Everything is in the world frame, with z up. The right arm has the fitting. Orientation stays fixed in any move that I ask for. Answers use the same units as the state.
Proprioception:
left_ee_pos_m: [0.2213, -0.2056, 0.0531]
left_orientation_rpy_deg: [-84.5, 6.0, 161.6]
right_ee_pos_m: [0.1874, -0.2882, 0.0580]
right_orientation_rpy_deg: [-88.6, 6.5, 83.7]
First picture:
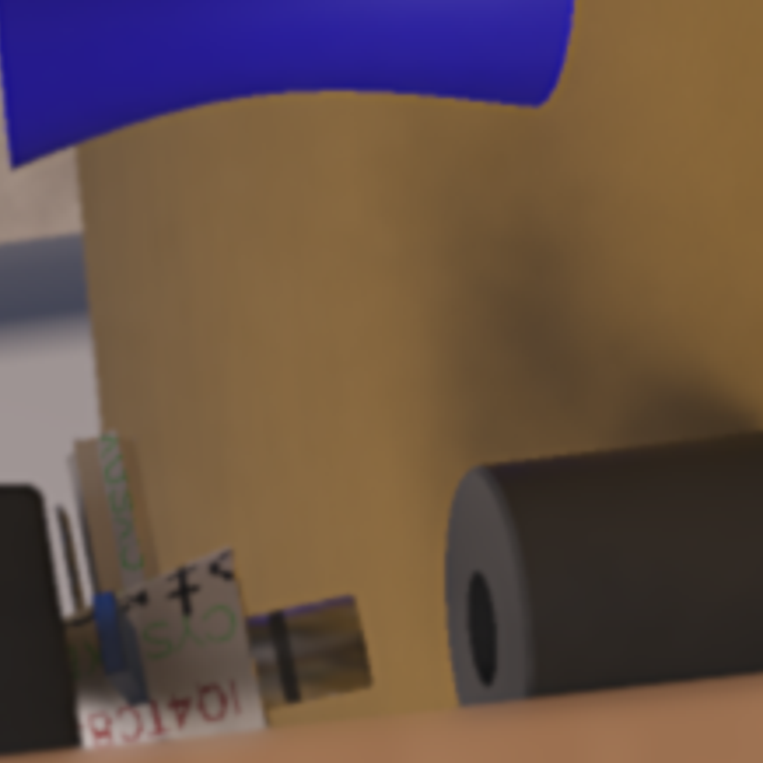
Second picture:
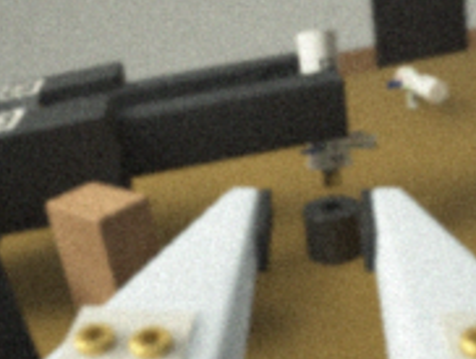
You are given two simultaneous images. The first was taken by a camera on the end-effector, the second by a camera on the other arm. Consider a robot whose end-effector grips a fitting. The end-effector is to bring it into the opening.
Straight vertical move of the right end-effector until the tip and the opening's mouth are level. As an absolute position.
[0.1874, -0.2882, 0.0507]
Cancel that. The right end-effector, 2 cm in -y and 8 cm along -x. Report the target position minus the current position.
[-0.0800, -0.0200, 0.0000]
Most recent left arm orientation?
[-84.5, 6.0, 161.6]
